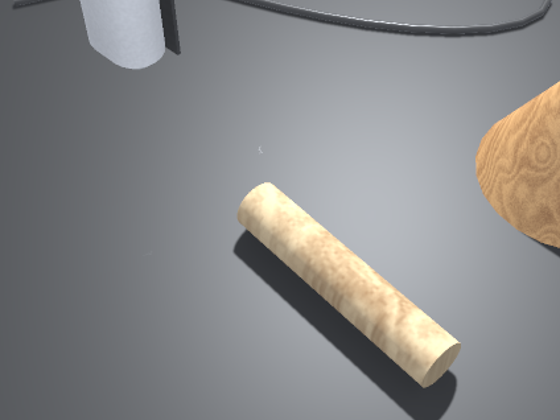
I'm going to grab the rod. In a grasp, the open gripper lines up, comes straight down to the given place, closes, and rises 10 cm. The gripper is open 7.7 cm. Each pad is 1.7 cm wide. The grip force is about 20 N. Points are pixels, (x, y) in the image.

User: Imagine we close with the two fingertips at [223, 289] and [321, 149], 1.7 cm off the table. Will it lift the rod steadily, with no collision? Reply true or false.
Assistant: false
